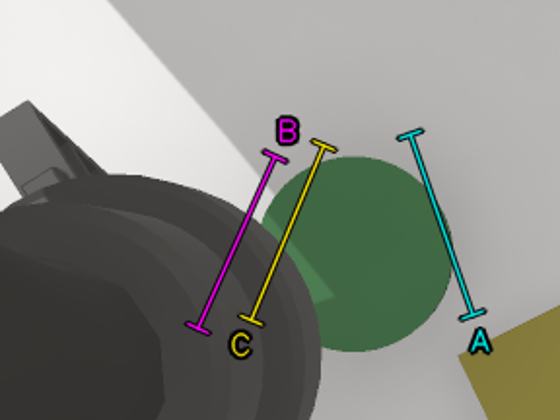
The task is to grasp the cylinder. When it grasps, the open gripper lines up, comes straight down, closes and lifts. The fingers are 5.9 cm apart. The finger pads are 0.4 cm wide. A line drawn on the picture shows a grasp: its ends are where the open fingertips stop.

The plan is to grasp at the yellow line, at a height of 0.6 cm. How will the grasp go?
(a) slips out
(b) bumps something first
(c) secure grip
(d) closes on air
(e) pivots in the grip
a
